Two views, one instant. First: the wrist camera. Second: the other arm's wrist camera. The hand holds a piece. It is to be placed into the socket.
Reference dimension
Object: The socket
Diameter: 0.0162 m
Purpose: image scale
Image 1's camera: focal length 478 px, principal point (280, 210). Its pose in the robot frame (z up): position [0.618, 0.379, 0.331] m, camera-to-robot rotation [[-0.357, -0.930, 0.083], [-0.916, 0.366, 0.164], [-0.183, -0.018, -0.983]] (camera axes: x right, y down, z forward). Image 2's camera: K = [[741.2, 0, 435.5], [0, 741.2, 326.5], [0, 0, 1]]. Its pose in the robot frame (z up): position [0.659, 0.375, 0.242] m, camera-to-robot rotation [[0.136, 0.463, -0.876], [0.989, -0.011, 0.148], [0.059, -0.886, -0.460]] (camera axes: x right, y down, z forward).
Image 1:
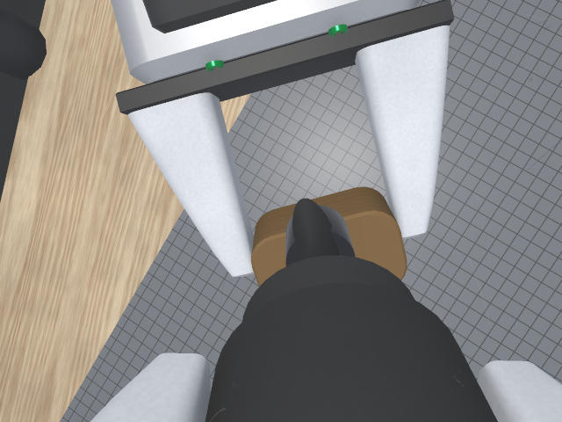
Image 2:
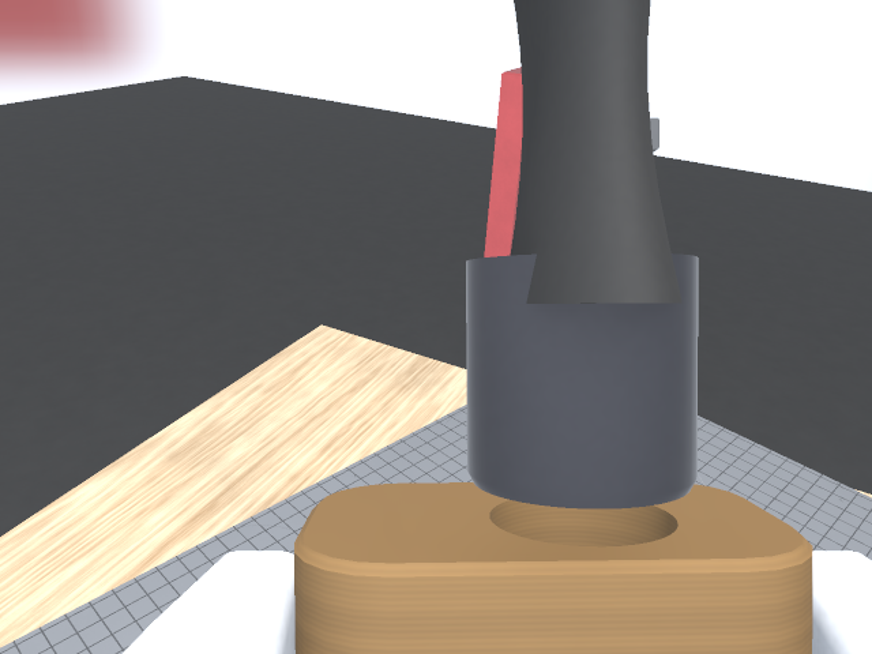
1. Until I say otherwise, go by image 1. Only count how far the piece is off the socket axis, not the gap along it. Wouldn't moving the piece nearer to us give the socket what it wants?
No
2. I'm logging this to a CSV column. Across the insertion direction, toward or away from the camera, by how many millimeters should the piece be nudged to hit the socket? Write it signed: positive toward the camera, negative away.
-13
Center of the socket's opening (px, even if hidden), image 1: (316, 265)
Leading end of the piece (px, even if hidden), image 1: (316, 232)
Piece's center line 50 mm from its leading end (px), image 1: (335, 369)
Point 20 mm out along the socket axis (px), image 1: (321, 307)
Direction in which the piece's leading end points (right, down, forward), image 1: [0.01, -0.39, 0.92]
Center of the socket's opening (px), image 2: (581, 516)
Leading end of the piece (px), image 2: (578, 480)
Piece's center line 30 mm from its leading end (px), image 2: (578, 47)
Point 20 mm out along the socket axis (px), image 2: (581, 288)
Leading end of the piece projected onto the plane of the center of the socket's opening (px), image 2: (578, 569)
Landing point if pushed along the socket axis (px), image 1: (315, 222)
